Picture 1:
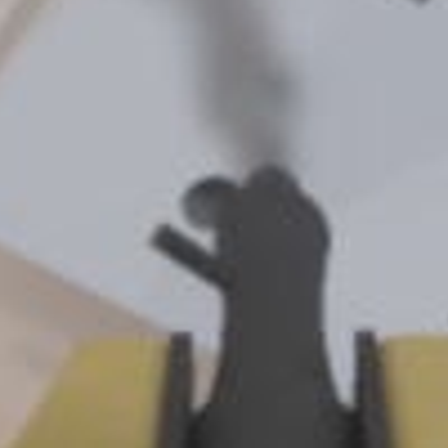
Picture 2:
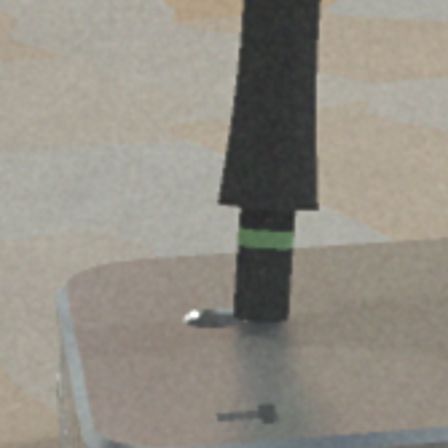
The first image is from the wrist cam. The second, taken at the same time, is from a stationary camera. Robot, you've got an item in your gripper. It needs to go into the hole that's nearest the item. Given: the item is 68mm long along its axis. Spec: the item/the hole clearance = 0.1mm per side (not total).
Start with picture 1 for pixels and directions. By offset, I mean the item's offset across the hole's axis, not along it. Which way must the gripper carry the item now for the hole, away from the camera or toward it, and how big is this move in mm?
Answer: Away from the camera, 0.8 mm.
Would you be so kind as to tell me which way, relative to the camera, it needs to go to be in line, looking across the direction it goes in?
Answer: Away from the camera
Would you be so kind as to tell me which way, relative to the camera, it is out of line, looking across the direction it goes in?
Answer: Toward the camera
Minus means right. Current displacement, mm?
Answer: -5.9 mm
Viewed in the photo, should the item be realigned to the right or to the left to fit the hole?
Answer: Left
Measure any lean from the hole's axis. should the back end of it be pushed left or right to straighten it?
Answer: right
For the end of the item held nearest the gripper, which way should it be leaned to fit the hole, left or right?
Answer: right
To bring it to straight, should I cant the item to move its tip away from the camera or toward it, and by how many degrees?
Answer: Tip toward the camera, 13°
